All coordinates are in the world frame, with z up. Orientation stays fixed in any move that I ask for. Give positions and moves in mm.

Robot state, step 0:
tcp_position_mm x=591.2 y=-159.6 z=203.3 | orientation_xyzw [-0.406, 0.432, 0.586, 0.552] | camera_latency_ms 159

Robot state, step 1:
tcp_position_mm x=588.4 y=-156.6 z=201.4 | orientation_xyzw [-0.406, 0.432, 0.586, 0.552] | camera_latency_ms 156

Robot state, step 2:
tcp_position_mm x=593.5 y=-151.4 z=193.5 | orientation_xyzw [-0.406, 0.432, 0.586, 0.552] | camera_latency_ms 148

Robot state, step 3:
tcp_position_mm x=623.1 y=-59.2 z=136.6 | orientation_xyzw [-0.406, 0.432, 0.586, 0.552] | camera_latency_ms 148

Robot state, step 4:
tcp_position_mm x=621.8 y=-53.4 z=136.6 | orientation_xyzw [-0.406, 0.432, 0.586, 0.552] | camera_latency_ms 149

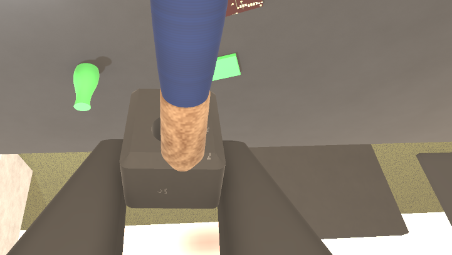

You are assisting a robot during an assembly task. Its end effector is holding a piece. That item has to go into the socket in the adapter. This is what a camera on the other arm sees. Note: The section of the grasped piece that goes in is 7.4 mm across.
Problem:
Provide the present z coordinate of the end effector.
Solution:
136.6 mm
